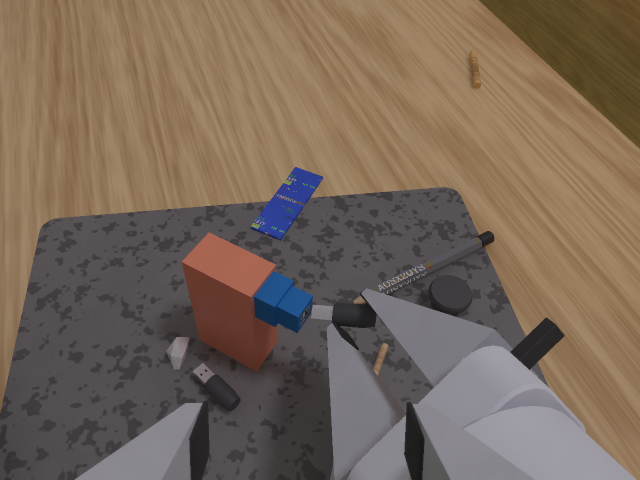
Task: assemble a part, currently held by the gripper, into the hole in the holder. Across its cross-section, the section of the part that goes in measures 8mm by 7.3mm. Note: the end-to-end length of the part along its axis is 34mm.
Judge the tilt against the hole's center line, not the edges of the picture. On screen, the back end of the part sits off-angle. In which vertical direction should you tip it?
Down
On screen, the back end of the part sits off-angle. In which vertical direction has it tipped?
Up
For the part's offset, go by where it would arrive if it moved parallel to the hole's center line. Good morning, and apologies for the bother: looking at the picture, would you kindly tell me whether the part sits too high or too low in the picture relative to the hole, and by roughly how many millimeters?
Too high, by 3.4 mm
